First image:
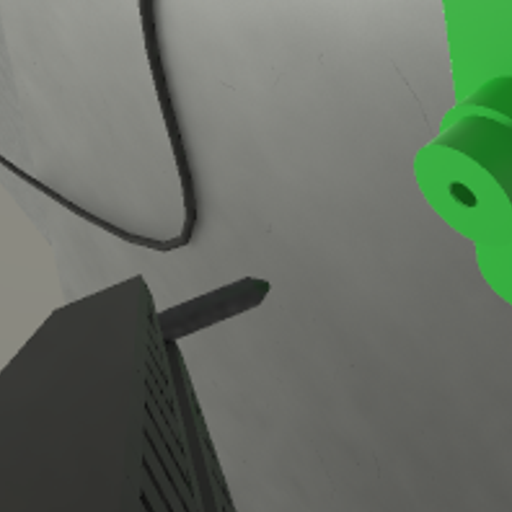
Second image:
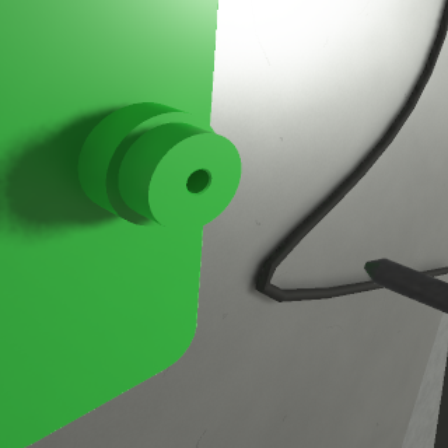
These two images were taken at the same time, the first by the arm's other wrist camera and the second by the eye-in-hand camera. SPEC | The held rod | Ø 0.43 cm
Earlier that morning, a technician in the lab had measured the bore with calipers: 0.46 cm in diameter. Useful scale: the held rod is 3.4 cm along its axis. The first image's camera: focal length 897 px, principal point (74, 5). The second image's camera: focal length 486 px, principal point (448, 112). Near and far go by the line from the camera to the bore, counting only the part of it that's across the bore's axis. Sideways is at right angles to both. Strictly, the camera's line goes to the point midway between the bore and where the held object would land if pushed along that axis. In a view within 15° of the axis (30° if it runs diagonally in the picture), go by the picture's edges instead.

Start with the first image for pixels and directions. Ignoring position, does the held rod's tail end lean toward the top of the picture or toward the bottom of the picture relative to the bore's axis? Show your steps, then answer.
Tip at (268, 284)
10 mm back along its center line: (207, 309)
If it were straight, that would be at (217, 325)
The difference has a component of 18.8 px toward the top of the picture
At about 7.4 px/mm, that's 18.8 / 7.4 = 2.5 mm
Its tail end leans asin(2.5 / 10) = 14° that way, so its tip points toward the bottom of the picture
Answer: Up

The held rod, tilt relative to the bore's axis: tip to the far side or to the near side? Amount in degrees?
3 degrees to the near side
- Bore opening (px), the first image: (463, 195)
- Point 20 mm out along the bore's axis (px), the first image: (376, 268)
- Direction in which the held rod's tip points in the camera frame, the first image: [0.93, -0.30, 0.20]
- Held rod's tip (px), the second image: (365, 265)
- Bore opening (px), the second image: (199, 181)
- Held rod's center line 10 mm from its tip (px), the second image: (421, 287)
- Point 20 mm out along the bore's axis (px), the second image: (275, 215)
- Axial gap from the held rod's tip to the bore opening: 35.6 mm
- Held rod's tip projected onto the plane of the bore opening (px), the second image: (223, 201)
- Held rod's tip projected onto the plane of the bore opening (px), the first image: (429, 155)

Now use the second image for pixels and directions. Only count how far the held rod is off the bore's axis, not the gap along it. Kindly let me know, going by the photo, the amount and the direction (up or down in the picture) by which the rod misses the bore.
Down, 1.5 mm

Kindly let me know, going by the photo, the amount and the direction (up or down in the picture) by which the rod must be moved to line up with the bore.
Up, 1.5 mm
